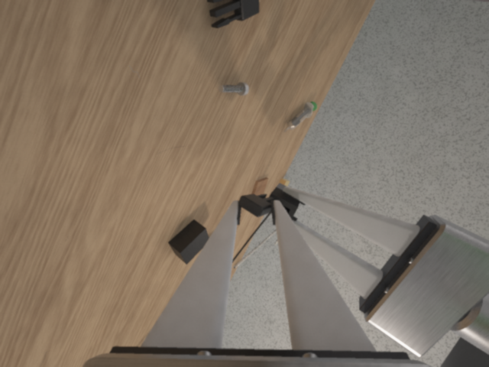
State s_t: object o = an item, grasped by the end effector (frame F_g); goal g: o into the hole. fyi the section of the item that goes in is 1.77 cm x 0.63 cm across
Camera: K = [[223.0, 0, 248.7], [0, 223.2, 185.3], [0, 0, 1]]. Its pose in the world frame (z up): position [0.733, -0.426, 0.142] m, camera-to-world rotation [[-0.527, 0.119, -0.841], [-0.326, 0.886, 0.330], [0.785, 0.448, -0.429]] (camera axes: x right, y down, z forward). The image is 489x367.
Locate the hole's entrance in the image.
(280, 208)
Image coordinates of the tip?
(271, 200)
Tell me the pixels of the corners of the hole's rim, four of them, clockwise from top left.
(273, 200), (290, 209), (287, 215), (270, 206)
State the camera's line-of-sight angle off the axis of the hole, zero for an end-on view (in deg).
22°
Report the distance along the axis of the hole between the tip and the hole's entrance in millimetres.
Unclear from this far: probably 0 to 16 mm. A closer look would settle it.
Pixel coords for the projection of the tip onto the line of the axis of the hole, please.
(279, 209)
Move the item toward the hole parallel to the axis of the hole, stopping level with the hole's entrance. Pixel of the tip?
(272, 199)
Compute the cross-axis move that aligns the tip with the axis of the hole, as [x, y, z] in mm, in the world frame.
[-2.8, 5.1, 10.4]
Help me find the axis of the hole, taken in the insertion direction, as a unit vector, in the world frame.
[-0.97, 0.00, -0.26]
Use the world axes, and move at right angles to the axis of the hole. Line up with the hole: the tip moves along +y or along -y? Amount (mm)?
+y, 5.1 mm
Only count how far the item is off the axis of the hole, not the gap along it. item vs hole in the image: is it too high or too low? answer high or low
high
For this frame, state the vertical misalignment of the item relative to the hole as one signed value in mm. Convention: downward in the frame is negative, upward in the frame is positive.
+8.4 mm
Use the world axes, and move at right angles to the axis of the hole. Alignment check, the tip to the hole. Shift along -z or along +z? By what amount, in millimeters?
+z, 10.4 mm
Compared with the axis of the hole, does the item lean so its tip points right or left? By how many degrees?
right, 8°
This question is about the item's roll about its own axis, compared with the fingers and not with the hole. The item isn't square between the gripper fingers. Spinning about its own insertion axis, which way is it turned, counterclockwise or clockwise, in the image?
clockwise
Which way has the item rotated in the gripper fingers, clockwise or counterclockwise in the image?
Clockwise
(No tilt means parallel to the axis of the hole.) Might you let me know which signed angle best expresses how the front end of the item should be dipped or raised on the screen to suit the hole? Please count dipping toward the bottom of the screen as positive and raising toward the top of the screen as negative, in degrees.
-10°
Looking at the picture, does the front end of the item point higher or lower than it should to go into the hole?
lower
